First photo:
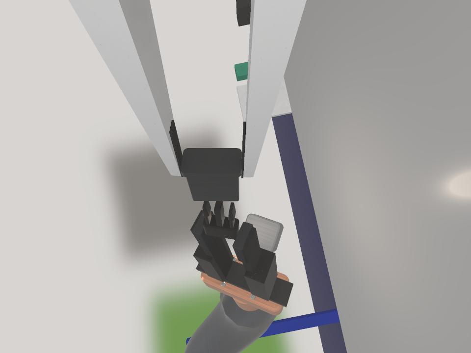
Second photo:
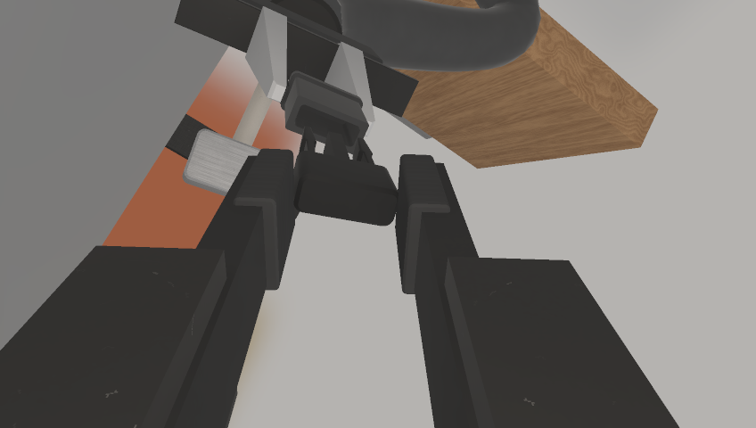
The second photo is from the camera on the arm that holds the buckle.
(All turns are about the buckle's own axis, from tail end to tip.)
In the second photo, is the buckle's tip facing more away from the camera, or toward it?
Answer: away
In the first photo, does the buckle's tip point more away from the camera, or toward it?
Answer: toward
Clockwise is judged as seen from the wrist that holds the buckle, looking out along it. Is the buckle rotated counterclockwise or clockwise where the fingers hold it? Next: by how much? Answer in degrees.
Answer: clockwise, 13 degrees
